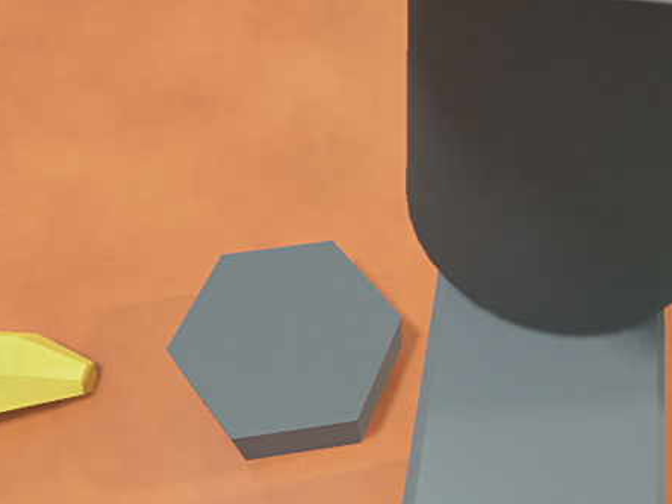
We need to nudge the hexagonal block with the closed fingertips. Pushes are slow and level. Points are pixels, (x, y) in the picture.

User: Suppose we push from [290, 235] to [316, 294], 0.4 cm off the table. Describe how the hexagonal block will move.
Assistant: It slides, and turns clockwise by about 15° (seen from above).
